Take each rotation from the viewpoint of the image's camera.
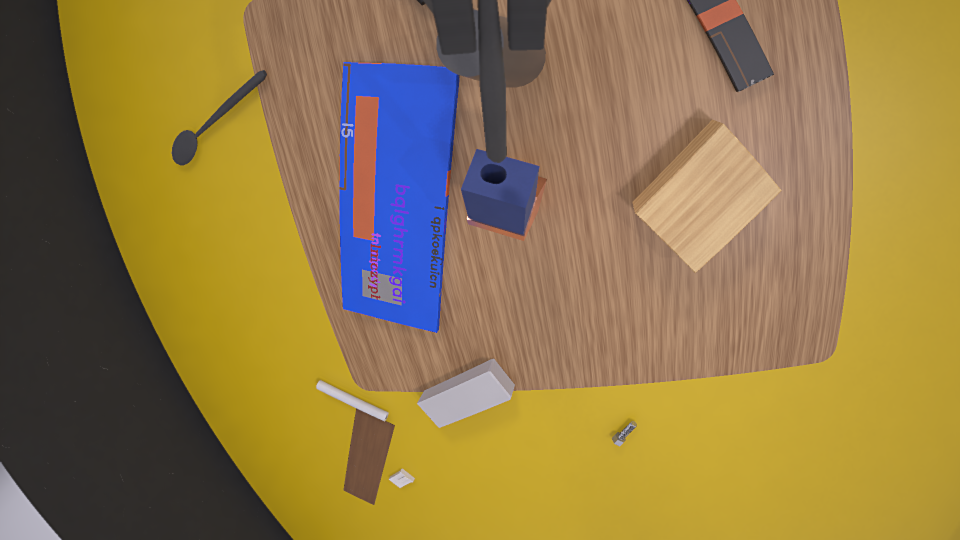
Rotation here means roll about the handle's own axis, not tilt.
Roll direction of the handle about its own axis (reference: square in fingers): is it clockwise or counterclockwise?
clockwise
